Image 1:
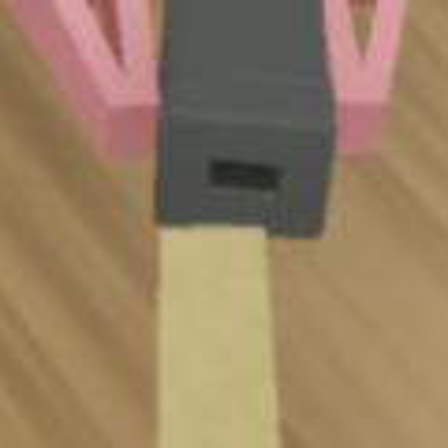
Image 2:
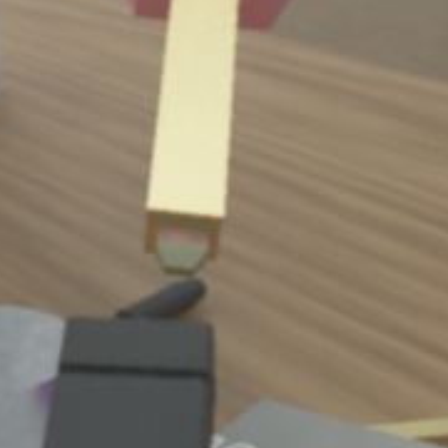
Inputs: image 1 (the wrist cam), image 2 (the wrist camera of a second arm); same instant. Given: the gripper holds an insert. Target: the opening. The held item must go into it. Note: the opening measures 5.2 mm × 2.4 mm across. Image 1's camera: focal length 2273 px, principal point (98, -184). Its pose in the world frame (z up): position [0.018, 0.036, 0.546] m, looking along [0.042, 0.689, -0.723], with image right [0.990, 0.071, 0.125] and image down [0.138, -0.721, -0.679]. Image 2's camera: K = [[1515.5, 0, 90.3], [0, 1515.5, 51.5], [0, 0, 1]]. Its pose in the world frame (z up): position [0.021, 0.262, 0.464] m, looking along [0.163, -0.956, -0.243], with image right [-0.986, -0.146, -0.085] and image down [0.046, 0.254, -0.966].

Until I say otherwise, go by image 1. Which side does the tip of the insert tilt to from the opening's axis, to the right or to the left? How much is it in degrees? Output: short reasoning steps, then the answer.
Tip at (211, 233)
20 mm back along its center line: (217, 397)
If it were straight, that would be at (213, 409)
The difference has a component of 4.7 px to the right
At about 15.54 px/mm, that's 4.7 / 15.54 = 0.3 mm
Its rear end leans asin(0.3 / 20) = 1° that way, so its tip points to the left
Answer: 1° left

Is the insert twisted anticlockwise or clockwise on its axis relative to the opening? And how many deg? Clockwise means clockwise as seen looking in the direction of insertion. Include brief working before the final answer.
Across its tip, its midline runs from (193, 233) to (230, 232)
Matched to the opening, that would run from (193, 231) to (230, 234)
So it's rolled about 7° anticlockwise
Answer: 7° anticlockwise

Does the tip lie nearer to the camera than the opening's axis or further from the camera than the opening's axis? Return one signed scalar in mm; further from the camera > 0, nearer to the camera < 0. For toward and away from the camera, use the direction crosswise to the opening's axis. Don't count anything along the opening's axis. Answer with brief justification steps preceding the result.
Image 1: tip at (211, 233), opening at (244, 178)
Image 2: tip at (179, 271), opening at (142, 355)
Let g be the gap along the axis, d the offset away from image 1's camera, and s the offset to the right in image 1
s ≈ -2.5 mm
In image 1 it looks 3.9 mm out along the axis: 0.54 g + 0.84 d + 0.01 s = 3.9
In image 2 it looks 8.3 mm out along the axis: 0.76 g - 0.65 d - 0.01 s = 8.3
Solving: g = 9.6 mm, d = -1.5 mm
Answer: -1.5

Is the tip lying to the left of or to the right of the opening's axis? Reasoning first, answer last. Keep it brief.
Tip at (211, 233), opening at (244, 178)
Gap along the axis ≈ 9.6 mm
Pushed straight in, it lands at (211, 162)
Its miss has a component of 32.2 px to the left
Scale that way ≈ 13.09 px/mm
Offset = 32.2 / 13.09 = 2.5 mm
Answer: Left
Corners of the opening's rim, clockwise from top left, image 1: (212, 162), (279, 168), (275, 194), (209, 188)
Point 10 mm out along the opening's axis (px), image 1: (246, 253)
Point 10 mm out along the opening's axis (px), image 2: (152, 276)
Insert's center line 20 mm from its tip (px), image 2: (192, 128)
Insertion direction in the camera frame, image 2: [-0.13, 0.61, -0.79]
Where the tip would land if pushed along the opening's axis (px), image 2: (170, 348)

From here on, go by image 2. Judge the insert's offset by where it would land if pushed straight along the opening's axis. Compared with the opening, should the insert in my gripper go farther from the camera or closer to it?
It should go farther from the camera.

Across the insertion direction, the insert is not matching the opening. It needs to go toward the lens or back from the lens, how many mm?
Back from the lens, 1.5 mm.
